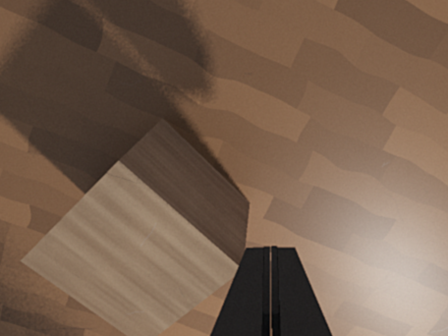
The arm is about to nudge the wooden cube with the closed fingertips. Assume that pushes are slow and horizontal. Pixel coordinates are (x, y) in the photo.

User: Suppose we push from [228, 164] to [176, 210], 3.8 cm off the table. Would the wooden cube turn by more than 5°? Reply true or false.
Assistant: false
